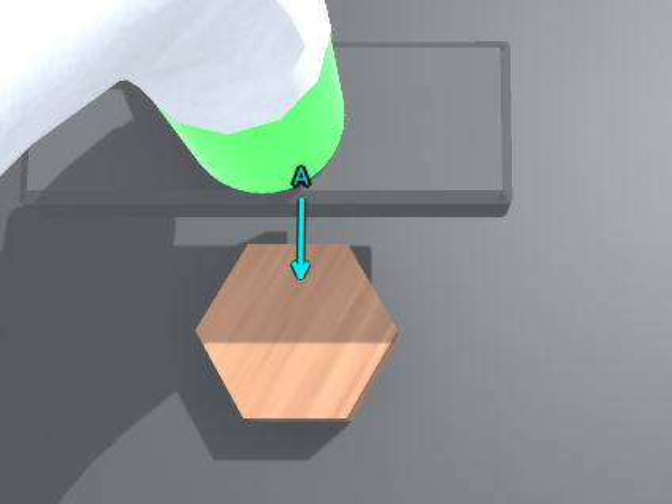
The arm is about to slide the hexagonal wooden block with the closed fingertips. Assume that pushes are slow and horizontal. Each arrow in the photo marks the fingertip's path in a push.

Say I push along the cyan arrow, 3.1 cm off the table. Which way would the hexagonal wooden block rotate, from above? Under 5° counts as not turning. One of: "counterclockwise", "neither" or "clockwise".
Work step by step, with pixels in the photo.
The push goes from (301, 199) to (300, 276).
In the photo, it goes mostly down.
The center of mass is at (302, 336). Projected to the push's height, it's at (299, 333).
The push's line passes through the center of mass.
Pushing down, through the center of mass, slides it with almost no turn.
Answer: neither
